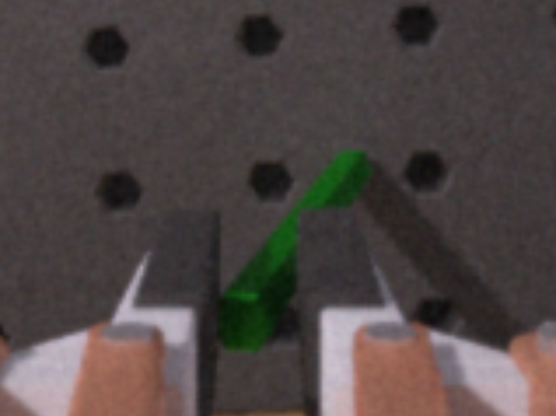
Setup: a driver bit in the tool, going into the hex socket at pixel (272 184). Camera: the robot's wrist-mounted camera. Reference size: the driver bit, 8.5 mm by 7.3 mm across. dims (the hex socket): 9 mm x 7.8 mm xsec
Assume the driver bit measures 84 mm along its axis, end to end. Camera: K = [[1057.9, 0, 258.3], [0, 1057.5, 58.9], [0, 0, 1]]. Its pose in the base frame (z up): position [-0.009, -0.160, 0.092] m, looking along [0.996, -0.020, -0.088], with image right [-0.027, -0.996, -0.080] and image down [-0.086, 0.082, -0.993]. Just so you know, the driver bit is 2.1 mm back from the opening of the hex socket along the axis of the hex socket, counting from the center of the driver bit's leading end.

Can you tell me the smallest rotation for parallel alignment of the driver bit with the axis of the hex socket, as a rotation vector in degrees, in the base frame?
[0, 1, 9]
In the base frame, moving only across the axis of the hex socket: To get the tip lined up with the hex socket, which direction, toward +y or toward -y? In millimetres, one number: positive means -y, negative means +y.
-16.0
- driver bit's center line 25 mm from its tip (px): x=329, y=200
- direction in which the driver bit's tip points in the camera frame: [0.24, -0.12, 0.96]
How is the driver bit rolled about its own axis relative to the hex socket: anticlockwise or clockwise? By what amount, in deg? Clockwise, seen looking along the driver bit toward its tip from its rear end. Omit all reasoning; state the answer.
5 degrees clockwise
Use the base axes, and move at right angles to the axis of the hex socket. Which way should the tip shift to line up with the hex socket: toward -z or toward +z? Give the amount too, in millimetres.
2.7 mm -z
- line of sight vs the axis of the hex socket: 13 degrees
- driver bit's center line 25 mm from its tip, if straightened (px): x=353, y=196
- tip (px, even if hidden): x=352, y=168
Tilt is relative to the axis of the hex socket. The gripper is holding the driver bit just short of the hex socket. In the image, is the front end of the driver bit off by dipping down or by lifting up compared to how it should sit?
up
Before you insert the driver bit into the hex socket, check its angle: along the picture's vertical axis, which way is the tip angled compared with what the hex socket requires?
Up
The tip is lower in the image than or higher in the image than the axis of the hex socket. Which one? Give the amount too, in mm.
4.0 mm higher
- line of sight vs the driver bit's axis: 16 degrees
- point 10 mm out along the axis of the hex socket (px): x=268, y=195
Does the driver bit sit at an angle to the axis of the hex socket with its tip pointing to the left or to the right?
right
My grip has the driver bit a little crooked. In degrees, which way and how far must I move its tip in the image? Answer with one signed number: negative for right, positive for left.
9°
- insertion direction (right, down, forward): [0.08, -0.09, 0.99]
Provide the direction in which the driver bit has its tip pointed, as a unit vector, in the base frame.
[0.96, -0.27, 0.02]
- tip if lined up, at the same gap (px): x=271, y=186
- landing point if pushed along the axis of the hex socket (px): x=352, y=165
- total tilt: 10 degrees
